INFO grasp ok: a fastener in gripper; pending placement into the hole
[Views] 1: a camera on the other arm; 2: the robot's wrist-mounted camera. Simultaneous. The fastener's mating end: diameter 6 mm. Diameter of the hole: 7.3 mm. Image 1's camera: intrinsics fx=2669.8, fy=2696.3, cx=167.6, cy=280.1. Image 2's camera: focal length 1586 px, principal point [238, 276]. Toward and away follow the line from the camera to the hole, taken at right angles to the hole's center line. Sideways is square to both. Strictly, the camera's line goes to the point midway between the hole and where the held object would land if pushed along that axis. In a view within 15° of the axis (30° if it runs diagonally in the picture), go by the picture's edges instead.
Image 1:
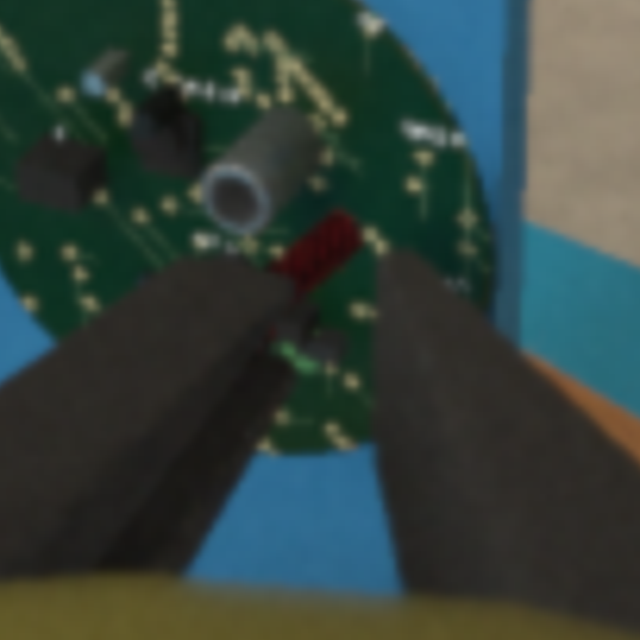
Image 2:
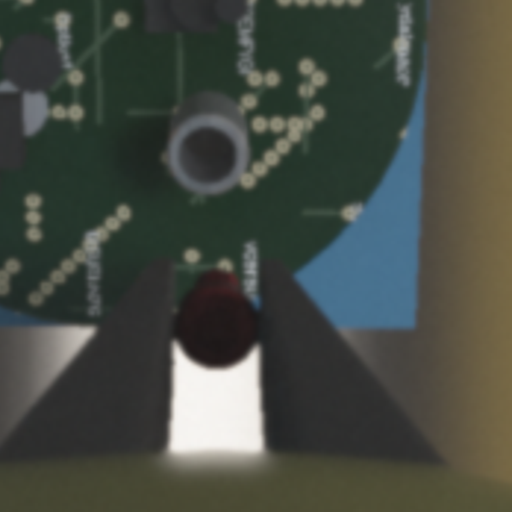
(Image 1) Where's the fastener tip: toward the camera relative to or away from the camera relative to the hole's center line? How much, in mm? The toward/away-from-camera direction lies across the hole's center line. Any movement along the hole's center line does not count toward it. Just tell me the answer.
Toward, 11 mm
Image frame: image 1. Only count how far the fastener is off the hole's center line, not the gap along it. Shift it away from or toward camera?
Away
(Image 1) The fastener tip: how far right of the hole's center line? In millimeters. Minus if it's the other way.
+13
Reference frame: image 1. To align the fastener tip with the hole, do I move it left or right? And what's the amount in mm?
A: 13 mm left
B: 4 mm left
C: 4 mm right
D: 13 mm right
A
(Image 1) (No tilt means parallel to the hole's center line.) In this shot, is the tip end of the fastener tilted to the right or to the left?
It's tilted to the right.
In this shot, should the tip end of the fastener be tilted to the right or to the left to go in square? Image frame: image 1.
It should be tilted to the left.
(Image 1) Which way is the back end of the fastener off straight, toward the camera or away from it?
Away from the camera, by 5°.
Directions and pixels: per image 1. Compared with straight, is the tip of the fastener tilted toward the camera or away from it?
The tip is tilted 5° toward the camera.
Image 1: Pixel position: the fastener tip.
[344, 232]
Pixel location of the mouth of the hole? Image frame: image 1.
[234, 201]
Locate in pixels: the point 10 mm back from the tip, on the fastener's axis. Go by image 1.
[299, 270]
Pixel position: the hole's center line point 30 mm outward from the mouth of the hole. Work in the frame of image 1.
[119, 324]
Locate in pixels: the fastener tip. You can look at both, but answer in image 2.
[216, 290]
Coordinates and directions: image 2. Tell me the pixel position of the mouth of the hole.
[207, 155]
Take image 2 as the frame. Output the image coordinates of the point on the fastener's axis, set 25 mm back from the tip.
[216, 327]
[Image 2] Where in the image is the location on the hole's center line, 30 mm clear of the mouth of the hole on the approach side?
[205, 217]
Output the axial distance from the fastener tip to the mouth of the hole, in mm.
3 mm
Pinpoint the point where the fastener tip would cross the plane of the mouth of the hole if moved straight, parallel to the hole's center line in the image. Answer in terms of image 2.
[216, 284]
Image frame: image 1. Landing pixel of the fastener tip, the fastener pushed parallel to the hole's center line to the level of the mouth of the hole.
[353, 222]
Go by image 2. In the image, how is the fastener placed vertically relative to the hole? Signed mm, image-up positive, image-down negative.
-17 mm
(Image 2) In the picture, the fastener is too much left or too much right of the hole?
Too much right
